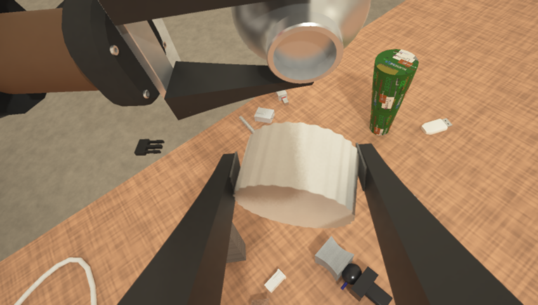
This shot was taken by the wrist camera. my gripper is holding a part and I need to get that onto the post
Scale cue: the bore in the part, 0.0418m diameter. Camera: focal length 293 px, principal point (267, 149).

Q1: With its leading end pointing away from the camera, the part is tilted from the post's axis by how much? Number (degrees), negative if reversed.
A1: 0
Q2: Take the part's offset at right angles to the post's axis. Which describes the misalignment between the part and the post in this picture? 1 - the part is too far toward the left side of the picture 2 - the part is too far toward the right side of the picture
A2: 1
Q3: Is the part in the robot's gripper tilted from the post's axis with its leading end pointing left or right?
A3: Right
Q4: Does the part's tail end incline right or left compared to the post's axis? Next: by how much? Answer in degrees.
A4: 13° left
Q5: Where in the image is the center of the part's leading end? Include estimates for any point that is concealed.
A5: (301, 153)
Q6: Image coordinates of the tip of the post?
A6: (304, 57)
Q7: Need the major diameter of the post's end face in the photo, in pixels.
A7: 75
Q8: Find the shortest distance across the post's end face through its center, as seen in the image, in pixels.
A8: 57
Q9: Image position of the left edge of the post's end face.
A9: (268, 62)
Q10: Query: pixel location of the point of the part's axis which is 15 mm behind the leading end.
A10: (296, 185)
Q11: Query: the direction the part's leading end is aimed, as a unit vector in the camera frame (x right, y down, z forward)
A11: [0.21, -0.86, 0.46]
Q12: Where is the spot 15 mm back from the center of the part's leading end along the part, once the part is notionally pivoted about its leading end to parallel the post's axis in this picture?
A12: (304, 186)
